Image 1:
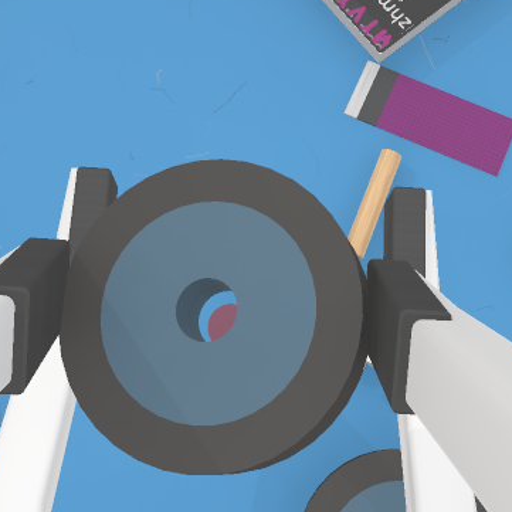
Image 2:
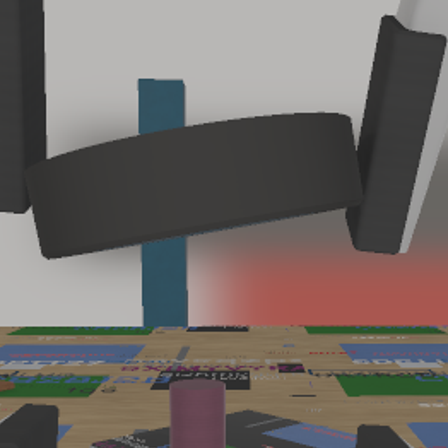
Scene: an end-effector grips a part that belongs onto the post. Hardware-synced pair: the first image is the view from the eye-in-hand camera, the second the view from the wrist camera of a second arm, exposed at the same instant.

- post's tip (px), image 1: (230, 326)
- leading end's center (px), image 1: (227, 320)
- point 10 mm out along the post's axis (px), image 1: (226, 320)
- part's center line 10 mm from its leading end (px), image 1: (211, 312)
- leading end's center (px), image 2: (205, 232)
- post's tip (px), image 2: (197, 384)
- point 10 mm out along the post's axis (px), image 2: (196, 325)
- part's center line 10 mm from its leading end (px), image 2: (194, 170)
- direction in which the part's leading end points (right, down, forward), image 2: [0.17, 0.98, 0.14]
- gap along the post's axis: 26 mm
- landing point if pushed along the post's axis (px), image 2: (206, 386)
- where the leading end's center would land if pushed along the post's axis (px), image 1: (238, 336)
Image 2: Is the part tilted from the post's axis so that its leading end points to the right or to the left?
right
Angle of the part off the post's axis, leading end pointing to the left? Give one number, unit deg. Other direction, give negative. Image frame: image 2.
-10
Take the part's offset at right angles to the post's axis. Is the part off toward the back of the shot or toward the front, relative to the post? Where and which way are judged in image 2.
Toward the front
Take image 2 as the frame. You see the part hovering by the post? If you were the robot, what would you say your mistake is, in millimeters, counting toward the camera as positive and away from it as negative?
+2 mm
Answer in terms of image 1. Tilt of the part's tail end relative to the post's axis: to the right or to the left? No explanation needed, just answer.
left
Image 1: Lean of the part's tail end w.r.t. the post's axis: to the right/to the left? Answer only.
left
